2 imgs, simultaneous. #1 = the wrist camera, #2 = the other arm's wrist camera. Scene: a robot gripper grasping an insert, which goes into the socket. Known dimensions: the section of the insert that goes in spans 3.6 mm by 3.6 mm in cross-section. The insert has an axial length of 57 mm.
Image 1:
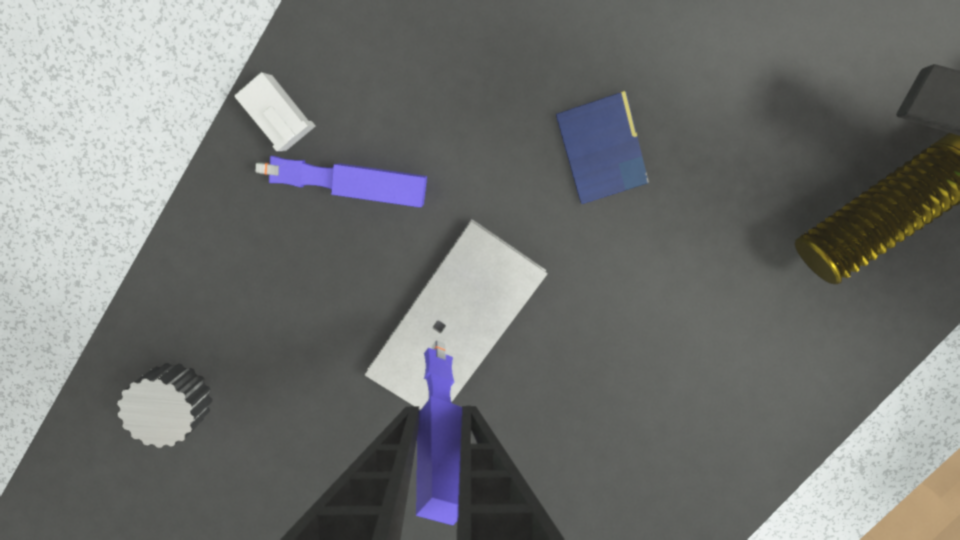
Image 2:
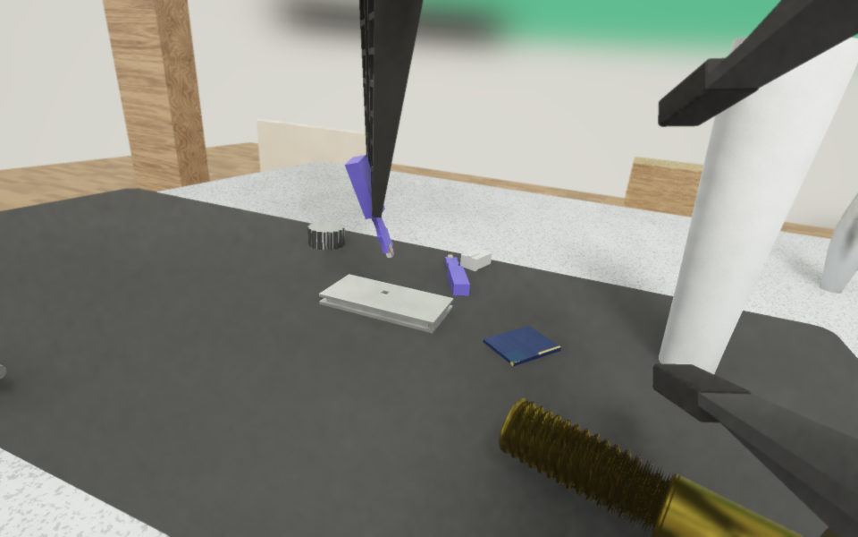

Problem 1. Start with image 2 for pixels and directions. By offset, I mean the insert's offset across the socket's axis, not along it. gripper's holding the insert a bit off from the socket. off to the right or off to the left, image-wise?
to the right

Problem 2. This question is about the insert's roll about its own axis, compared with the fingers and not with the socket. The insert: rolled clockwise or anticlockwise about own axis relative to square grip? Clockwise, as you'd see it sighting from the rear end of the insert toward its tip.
clockwise

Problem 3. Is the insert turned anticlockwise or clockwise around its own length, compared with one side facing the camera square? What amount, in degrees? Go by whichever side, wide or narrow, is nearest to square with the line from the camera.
Hard to tell from this view: somewhere between 52° clockwise and 20° anticlockwise. A closer look or another angle would help.

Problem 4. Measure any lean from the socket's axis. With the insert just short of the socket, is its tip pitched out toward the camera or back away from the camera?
Back away from the camera

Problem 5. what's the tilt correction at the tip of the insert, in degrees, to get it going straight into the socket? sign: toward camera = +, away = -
+9°

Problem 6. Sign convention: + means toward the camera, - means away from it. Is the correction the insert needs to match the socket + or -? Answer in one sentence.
The correction is -.

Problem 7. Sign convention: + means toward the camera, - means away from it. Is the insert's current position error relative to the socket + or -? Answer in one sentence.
The error is +.

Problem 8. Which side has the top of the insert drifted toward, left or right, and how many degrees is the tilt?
Left, 20°

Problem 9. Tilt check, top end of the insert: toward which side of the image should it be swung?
Right
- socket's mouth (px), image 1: (439, 326)
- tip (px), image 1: (438, 344)
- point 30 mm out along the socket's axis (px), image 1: (431, 360)
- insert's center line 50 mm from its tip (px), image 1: (442, 483)
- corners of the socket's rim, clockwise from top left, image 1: (437, 319), (446, 325), (440, 334), (431, 328)
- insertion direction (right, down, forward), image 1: [0.01, -0.24, 0.97]
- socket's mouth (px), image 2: (385, 292)
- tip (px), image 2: (390, 255)
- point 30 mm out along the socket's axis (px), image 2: (386, 243)
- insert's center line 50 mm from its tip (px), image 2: (360, 173)
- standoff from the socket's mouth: 23.2 mm
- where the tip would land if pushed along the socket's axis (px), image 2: (389, 293)
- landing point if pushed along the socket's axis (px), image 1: (443, 320)
